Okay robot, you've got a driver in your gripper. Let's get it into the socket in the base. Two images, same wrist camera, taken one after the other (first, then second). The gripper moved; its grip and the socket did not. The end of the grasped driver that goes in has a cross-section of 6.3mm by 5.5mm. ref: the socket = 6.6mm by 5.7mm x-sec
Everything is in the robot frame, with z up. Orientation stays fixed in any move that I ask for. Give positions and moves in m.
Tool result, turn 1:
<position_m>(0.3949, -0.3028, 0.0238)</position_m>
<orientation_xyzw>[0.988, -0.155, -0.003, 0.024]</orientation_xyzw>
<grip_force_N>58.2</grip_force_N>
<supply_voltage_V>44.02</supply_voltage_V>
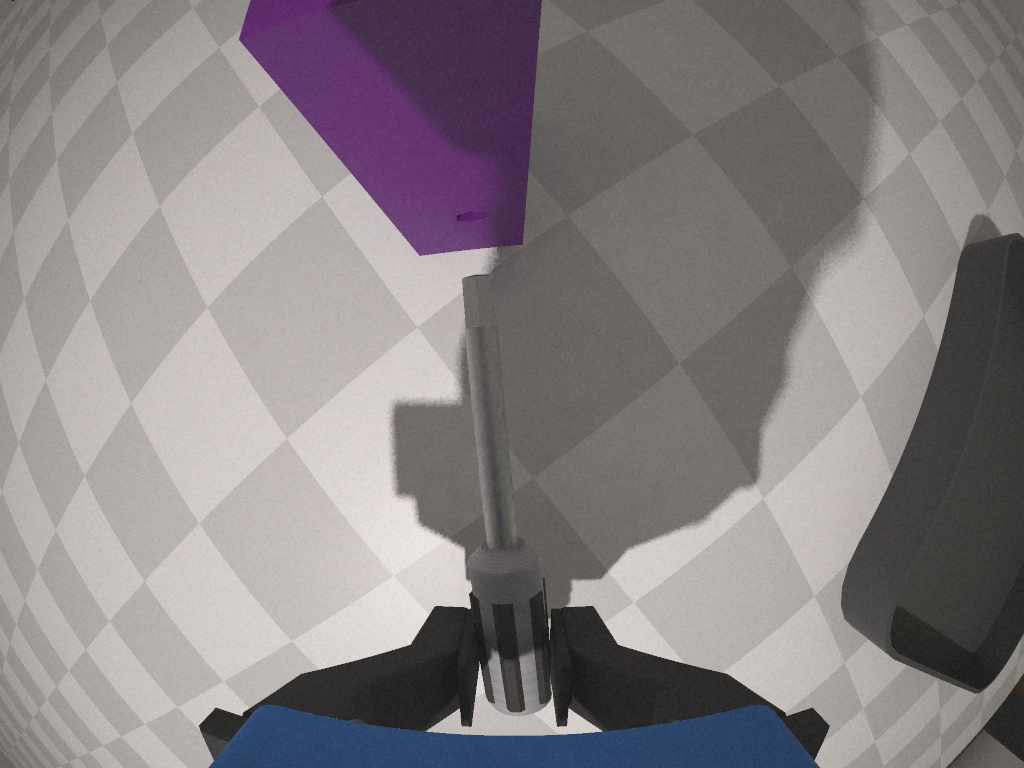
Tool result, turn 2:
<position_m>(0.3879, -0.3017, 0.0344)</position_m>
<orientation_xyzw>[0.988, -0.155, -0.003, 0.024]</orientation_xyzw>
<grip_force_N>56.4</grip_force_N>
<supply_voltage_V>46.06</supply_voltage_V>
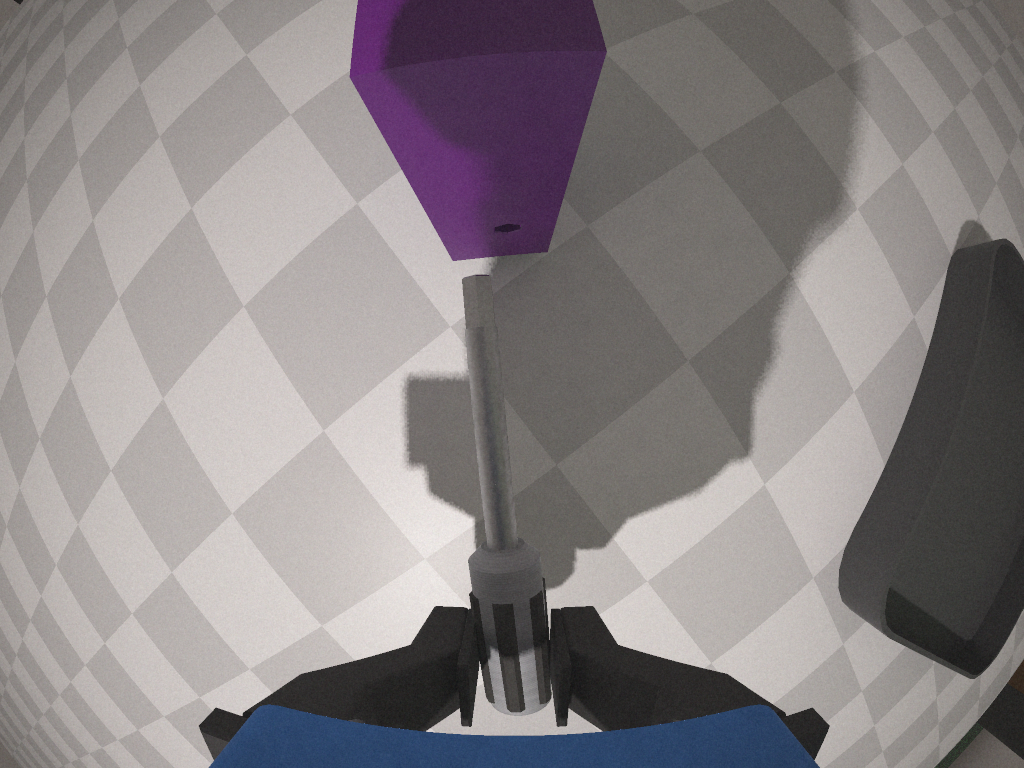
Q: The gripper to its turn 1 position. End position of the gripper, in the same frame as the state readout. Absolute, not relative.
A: (0.3949, -0.3028, 0.0238)
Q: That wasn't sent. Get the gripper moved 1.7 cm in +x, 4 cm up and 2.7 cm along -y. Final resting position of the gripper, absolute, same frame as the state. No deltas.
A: (0.4049, -0.3287, 0.0744)
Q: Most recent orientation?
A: [0.988, -0.155, -0.003, 0.024]
